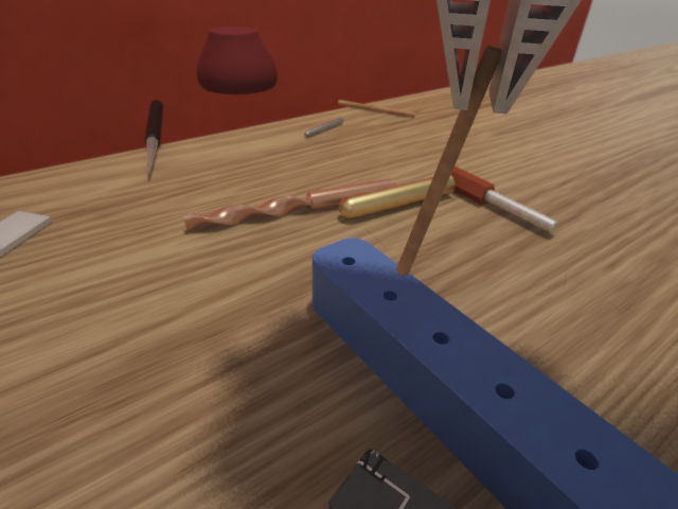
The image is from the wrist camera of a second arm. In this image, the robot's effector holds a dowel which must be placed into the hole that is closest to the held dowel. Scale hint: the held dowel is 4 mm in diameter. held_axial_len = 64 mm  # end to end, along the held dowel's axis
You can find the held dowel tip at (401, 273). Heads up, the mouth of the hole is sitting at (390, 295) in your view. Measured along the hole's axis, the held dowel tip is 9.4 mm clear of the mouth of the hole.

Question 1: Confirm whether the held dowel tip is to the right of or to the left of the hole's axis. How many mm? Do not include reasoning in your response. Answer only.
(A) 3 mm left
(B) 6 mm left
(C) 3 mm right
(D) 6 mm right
C
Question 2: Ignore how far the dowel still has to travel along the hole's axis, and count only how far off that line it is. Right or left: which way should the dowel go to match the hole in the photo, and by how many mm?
Left, 3 mm
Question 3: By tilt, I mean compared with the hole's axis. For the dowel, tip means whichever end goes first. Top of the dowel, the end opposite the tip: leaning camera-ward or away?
Away
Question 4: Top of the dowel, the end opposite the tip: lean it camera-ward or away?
Camera-ward
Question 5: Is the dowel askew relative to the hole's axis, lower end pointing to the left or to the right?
left
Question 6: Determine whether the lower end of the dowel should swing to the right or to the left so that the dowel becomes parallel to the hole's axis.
right
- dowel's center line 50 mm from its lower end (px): (469, 108)
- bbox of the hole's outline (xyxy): [382, 290, 397, 300]
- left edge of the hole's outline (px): (382, 294)
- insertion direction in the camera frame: [-0.03, 0.81, 0.59]
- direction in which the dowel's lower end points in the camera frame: [-0.25, 0.81, 0.52]
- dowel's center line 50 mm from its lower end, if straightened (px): (426, 104)
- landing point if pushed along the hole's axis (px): (398, 296)
